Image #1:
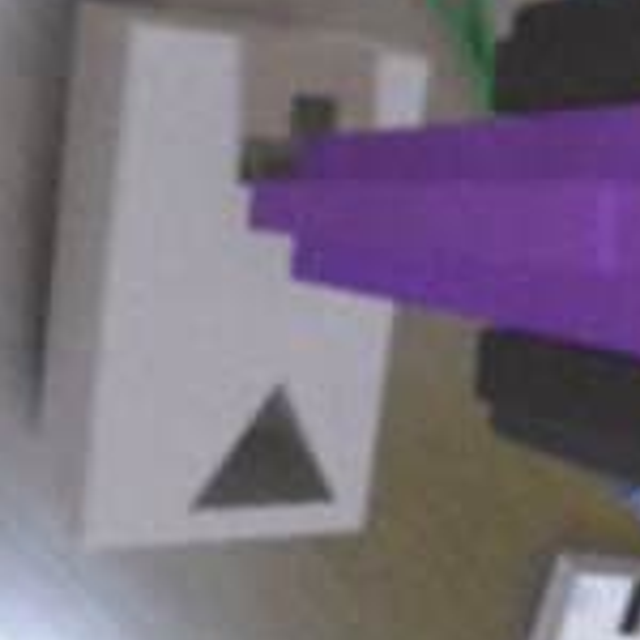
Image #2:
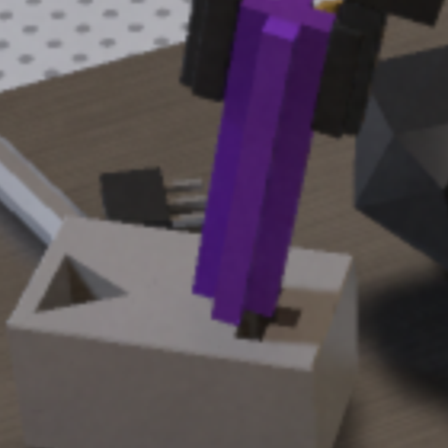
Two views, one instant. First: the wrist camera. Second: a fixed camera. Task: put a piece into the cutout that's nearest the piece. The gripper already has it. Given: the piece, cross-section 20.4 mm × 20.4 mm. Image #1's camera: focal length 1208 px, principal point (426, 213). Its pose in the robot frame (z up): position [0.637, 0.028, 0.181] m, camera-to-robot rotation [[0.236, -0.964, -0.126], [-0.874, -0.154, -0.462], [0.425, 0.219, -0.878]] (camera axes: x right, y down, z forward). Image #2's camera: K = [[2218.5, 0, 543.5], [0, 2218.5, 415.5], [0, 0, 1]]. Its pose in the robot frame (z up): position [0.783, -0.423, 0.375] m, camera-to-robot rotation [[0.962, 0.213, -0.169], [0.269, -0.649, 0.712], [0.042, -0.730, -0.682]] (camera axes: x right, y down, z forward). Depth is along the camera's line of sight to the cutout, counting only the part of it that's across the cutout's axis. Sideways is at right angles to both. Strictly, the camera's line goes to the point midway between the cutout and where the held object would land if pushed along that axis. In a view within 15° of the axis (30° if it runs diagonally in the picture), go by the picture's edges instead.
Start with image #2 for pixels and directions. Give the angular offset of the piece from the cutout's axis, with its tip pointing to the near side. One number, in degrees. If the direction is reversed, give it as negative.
-3
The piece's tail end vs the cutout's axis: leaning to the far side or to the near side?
Near side
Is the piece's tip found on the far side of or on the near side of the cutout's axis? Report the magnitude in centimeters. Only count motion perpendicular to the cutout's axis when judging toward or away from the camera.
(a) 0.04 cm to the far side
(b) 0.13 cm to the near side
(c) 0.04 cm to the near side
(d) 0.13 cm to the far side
d
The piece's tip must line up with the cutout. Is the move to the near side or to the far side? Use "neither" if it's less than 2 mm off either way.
neither
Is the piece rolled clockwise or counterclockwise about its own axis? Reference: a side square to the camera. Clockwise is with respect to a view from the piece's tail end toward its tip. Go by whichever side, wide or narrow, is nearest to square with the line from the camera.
Clockwise
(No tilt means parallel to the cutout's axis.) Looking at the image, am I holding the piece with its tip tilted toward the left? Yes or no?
Yes
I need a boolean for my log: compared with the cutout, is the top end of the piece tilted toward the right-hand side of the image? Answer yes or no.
yes
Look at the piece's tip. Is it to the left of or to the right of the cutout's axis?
Left
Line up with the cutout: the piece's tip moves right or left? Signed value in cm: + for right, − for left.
0.53
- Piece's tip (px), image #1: (316, 209)
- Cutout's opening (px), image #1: (308, 165)
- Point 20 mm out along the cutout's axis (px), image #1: (360, 193)
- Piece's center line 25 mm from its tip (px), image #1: (389, 213)
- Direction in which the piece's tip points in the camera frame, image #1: [-0.44, -0.02, 0.90]
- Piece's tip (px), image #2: (235, 296)
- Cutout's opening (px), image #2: (258, 312)
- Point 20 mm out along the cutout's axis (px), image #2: (254, 249)
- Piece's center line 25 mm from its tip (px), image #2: (249, 219)
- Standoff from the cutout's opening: 0.46 cm
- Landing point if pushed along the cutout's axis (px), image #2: (236, 310)
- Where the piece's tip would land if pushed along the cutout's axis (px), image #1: (305, 202)
